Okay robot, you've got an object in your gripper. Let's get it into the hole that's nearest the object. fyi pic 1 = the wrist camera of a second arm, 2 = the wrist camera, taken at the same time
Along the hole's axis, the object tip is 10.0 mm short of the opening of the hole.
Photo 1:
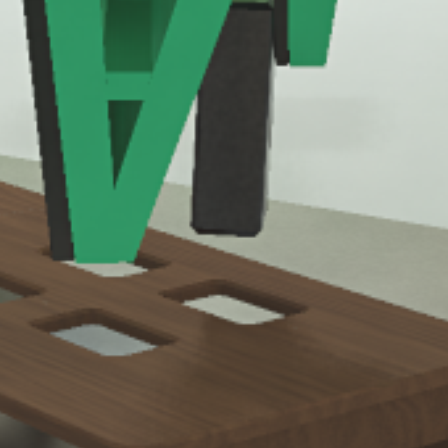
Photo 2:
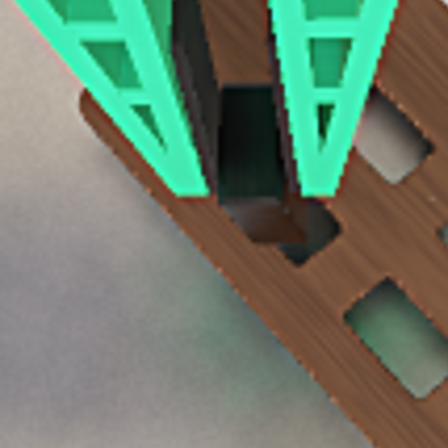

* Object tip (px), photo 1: (229, 224)
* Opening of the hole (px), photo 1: (232, 300)
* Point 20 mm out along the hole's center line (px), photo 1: (230, 148)
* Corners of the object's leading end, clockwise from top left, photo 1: (205, 211), (260, 215), (254, 237), (196, 234)
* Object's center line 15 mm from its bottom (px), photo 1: (235, 107)
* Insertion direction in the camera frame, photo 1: [0.03, 0.96, 0.29]
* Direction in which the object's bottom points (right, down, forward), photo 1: [-0.04, 0.97, 0.23]
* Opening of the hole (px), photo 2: (284, 205)
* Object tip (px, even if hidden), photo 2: (280, 189)
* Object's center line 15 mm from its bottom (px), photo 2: (265, 166)
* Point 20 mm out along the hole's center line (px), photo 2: (273, 168)
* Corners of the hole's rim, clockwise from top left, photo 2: (223, 185), (270, 145), (345, 226), (297, 267)
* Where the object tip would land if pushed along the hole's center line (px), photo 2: (285, 207)
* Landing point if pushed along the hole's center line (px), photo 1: (230, 300)
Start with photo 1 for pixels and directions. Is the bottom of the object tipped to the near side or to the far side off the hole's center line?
Near side
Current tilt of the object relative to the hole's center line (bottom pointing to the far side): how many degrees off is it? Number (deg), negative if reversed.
-3.6
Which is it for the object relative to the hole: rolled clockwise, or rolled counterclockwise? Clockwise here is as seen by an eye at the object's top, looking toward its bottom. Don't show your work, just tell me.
Clockwise
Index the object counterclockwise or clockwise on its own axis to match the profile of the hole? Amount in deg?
Counterclockwise, 41.6 degrees
